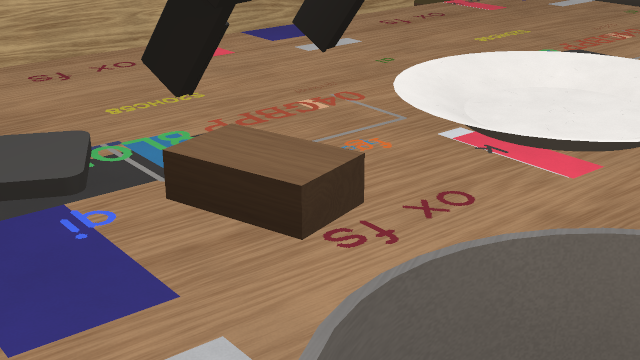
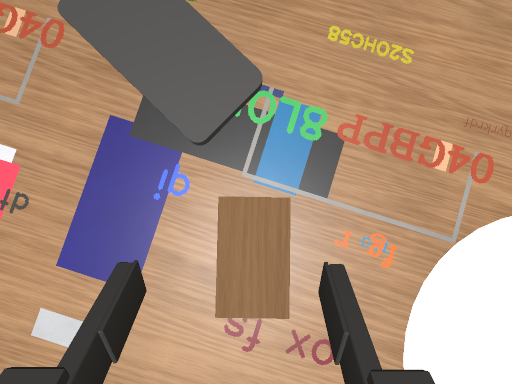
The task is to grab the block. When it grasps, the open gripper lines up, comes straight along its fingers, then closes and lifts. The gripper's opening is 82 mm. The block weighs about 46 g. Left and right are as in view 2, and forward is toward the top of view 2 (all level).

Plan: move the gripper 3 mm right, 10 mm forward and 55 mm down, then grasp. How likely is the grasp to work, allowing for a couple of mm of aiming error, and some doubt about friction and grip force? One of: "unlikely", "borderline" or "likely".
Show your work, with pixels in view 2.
Open fingertips: (180, 240) and (304, 241)
Their height above the table: 12 mm
Way in: clear.
The fingers overlap it by 21 mm from their tips.
Width at the pads: 44 mm
Once gripped, the pads press on it head-on.
Weight: about 46 g
Center of mass: (253, 253)
The pads can hold that.
Answer: likely

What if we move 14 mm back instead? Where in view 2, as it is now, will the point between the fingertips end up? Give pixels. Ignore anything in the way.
(231, 308)

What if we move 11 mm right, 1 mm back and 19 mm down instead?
(255, 268)
